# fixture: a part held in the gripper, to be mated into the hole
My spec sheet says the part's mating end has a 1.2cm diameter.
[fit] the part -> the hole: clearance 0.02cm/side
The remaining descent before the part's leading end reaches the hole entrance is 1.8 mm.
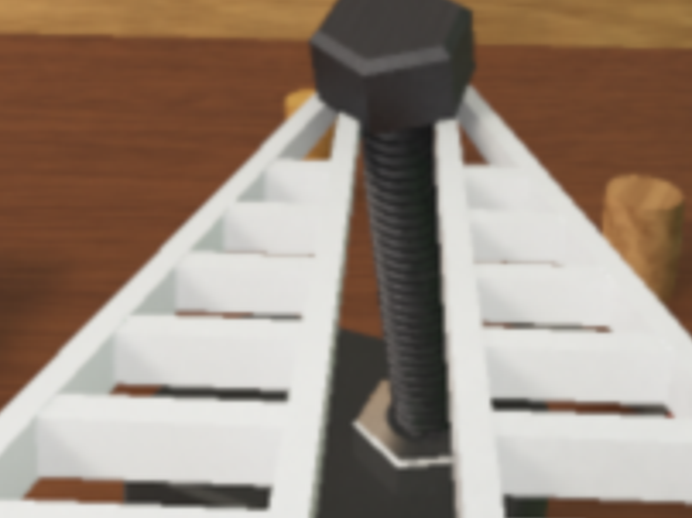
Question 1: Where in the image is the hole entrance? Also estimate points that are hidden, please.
(424, 416)
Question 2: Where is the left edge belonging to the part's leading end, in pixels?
(392, 405)
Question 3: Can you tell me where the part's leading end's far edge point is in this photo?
(428, 374)
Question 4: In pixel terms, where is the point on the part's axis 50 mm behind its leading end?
(404, 160)
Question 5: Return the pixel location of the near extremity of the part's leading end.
(428, 439)
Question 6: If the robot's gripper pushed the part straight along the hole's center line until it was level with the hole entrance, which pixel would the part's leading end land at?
(428, 415)
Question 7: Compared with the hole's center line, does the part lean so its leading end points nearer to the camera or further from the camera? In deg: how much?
Further, 16.8°
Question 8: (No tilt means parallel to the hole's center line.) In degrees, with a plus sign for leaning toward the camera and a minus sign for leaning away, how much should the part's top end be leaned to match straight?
-16.8°
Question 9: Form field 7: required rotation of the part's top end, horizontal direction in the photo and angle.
Right, 5.2°
